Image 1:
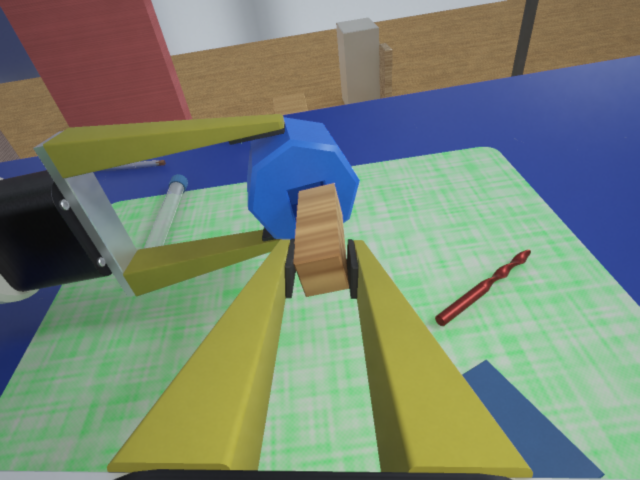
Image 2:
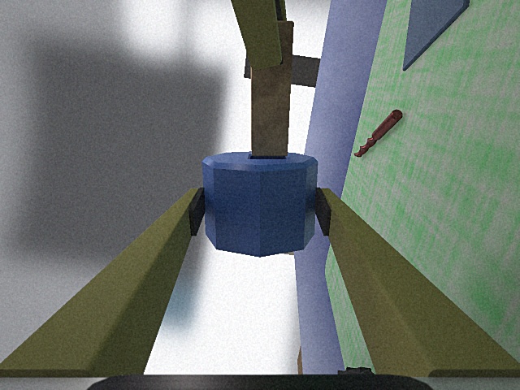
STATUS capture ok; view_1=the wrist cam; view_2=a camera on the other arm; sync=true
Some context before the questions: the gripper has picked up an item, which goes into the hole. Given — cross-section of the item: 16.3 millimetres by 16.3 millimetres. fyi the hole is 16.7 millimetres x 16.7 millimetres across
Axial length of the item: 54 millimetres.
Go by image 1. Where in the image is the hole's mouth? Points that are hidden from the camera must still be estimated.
(309, 203)
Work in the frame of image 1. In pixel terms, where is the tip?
(320, 202)
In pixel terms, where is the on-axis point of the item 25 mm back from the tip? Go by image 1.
(321, 231)
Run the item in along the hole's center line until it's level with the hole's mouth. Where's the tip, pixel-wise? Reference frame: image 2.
(268, 155)
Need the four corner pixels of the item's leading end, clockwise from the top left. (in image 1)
(300, 191), (333, 183), (340, 212), (309, 219)
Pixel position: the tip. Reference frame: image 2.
(268, 151)
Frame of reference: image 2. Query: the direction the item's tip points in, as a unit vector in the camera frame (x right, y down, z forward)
[-0.01, 0.91, 0.42]
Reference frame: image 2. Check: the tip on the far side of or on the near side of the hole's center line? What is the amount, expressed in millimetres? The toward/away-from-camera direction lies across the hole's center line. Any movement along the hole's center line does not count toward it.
far side, 5 mm
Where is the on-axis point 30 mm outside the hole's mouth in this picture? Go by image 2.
(268, 87)
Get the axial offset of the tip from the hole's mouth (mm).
2 mm
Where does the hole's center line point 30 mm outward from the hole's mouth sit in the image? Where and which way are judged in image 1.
(320, 236)
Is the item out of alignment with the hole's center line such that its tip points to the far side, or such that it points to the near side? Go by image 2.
far side
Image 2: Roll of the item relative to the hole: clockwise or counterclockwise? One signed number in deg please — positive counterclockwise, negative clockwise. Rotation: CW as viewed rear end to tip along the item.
3.2
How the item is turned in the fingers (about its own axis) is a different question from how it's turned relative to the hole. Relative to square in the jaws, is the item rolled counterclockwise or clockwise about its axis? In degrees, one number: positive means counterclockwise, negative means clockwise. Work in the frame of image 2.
14.8
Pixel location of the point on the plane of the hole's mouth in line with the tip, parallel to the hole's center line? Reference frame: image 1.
(320, 200)
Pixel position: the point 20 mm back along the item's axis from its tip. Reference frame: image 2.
(269, 108)
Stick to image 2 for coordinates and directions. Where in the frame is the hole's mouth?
(268, 156)
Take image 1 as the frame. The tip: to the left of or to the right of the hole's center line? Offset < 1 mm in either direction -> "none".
right
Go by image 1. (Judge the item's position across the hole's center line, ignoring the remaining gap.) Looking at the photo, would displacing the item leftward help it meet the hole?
Yes
